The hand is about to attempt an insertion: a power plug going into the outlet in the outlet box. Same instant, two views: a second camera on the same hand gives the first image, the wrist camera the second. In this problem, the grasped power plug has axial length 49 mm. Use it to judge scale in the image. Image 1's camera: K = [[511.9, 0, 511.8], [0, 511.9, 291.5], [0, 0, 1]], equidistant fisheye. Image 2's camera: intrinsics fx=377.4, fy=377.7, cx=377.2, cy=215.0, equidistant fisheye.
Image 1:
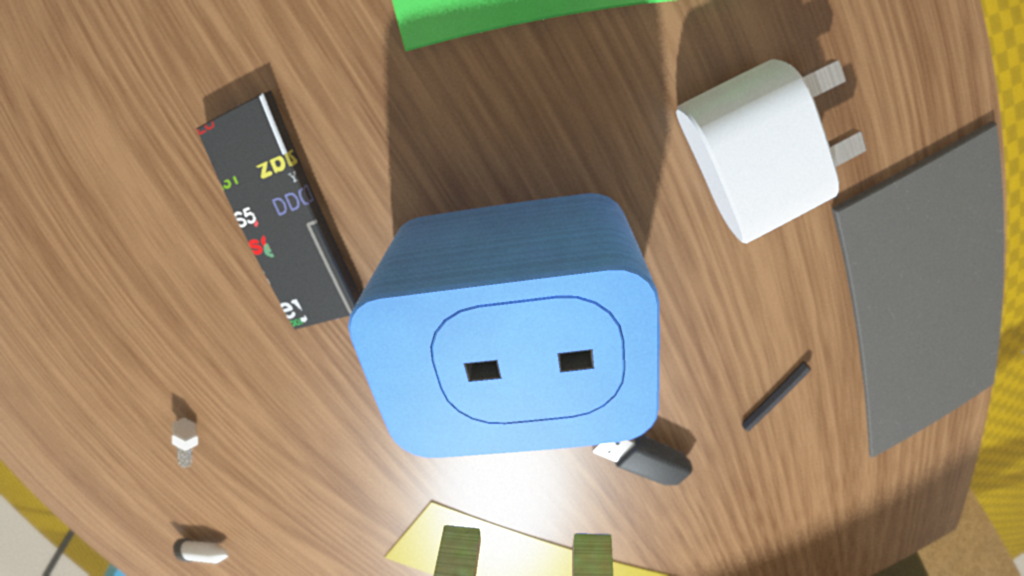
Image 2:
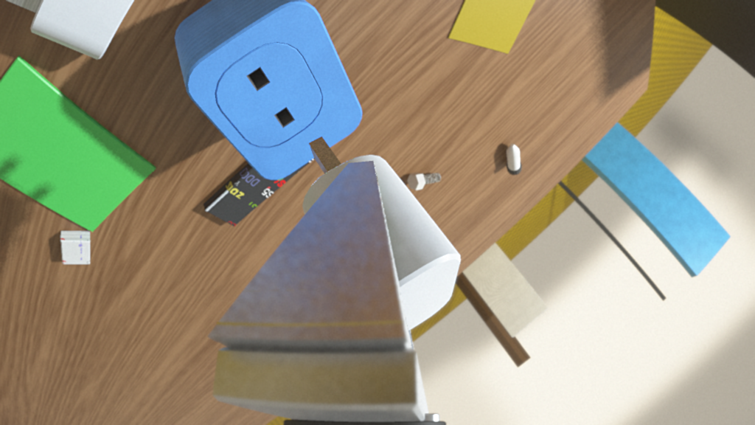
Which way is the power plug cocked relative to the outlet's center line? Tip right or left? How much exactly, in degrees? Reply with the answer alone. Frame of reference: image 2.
0°

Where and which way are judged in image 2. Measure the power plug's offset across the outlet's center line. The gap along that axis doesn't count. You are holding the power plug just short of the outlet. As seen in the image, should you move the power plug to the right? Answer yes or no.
No

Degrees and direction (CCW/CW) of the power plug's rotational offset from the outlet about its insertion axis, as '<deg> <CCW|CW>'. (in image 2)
9 CW

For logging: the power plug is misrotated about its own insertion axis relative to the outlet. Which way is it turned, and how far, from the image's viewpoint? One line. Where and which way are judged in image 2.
clockwise 9 degrees

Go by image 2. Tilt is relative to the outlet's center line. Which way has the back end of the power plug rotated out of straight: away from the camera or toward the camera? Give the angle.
Away from the camera, 3°

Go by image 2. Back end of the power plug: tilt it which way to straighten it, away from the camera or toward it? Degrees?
Toward the camera, 3°

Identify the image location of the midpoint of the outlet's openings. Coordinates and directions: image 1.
(529, 366)

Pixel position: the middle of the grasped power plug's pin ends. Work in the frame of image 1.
(527, 535)

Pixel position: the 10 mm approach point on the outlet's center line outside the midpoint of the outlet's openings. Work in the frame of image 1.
(528, 394)

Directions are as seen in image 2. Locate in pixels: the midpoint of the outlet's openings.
(272, 99)

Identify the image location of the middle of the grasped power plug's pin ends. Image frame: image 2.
(325, 170)

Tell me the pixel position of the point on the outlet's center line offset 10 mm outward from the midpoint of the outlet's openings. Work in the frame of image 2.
(280, 112)

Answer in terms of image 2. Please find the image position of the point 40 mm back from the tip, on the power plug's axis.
(397, 278)

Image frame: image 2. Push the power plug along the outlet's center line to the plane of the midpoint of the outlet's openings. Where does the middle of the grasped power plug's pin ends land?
(277, 96)

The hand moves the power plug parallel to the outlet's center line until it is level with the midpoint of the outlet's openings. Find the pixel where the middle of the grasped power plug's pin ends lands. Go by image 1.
(529, 373)
